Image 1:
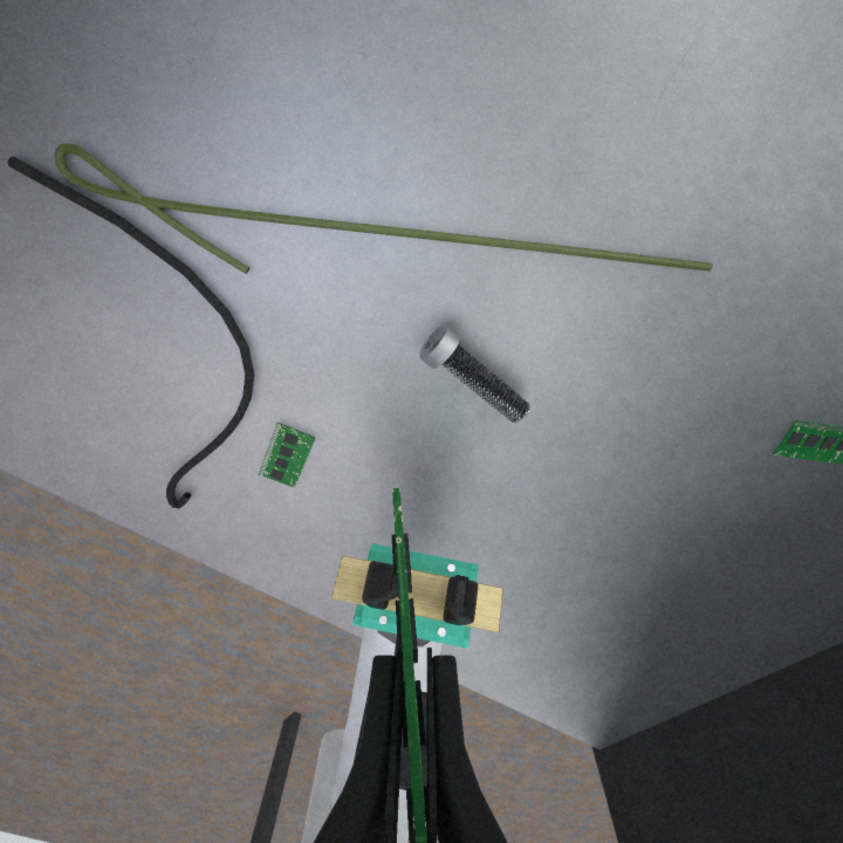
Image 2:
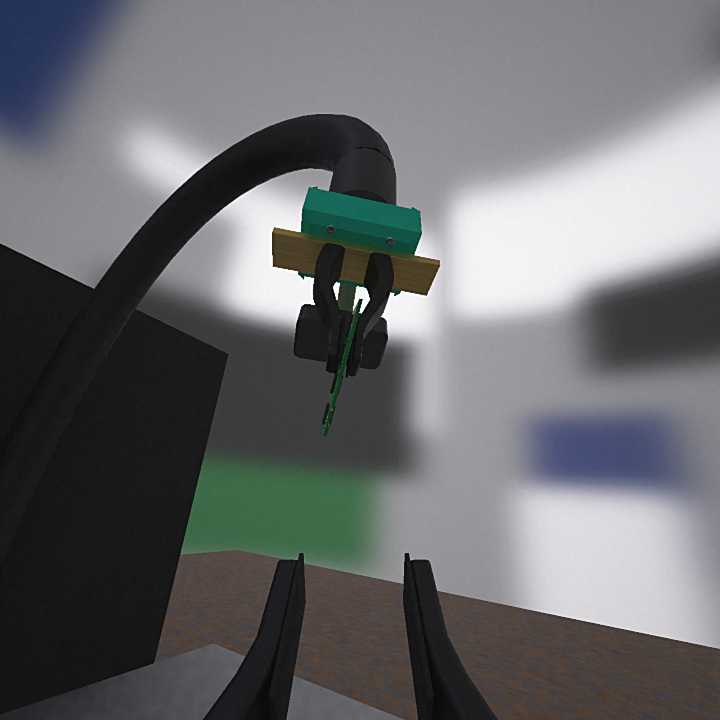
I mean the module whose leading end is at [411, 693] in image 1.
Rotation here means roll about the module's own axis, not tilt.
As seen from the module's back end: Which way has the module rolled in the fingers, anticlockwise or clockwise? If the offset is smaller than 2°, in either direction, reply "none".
anticlockwise
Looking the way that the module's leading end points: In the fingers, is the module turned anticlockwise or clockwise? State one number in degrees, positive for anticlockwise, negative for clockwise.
+6
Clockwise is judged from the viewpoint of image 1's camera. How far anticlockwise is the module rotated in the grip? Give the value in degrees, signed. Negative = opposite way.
+6
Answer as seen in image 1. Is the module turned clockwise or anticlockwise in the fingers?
anticlockwise
